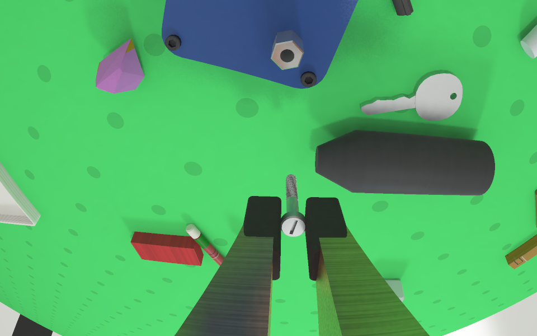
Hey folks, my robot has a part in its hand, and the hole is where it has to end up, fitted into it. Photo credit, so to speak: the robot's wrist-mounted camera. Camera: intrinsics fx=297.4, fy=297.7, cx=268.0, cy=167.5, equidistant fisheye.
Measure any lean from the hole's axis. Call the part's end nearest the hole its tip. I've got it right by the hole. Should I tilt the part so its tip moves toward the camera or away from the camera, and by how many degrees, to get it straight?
Tip toward the camera, 17°
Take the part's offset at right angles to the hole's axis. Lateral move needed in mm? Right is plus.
-2 mm
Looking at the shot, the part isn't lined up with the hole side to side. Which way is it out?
Right
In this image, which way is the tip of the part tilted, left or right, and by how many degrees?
Left, 2 degrees
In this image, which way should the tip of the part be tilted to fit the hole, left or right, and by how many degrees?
Right, 2 degrees
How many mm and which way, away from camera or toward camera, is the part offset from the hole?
45 mm away from the camera.
